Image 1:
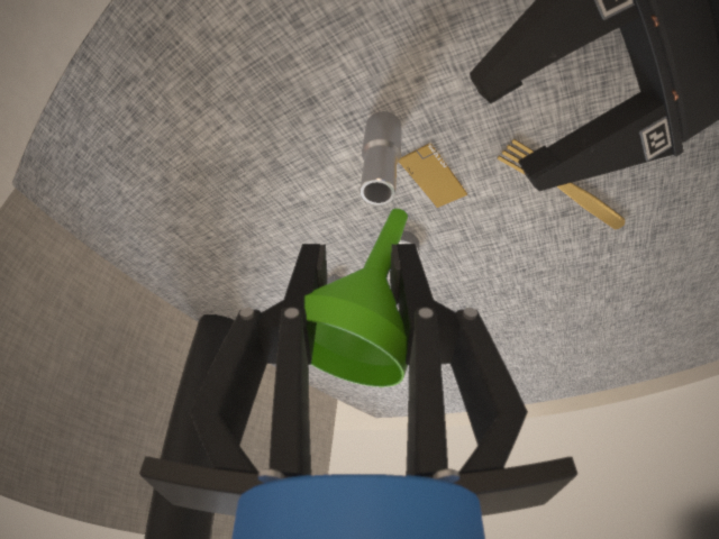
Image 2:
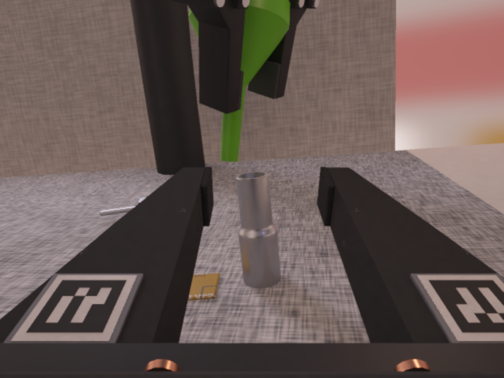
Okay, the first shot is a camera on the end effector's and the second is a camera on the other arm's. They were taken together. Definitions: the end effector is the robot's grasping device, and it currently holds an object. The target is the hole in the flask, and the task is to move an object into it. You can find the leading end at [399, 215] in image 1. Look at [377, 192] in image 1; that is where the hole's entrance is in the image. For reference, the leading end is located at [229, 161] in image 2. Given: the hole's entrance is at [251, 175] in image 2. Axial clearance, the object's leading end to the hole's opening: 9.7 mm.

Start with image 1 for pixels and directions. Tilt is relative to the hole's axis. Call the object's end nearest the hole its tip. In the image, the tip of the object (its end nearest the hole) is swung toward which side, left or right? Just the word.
right
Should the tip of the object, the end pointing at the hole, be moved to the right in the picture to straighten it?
No
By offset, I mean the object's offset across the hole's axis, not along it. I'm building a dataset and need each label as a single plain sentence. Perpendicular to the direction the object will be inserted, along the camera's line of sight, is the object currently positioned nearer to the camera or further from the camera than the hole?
It is positioned further from the camera.
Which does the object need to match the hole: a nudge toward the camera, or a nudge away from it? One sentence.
It needs a nudge toward the camera.
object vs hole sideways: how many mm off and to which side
11.4 mm, right
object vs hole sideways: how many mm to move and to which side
11.4 mm, left
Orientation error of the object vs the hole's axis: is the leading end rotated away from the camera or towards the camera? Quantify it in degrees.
away, 1.4°
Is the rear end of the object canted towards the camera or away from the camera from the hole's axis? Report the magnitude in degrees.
towards, 1.4°
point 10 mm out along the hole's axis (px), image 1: [376, 206]
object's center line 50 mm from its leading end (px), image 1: [365, 296]
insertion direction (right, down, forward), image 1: [0.10, -0.81, 0.57]
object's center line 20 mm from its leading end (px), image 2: [232, 122]
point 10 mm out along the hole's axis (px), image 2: [250, 157]
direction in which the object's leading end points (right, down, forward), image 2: [-0.08, 0.99, 0.08]
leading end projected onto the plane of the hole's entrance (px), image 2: [231, 179]
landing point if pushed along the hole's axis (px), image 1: [399, 201]
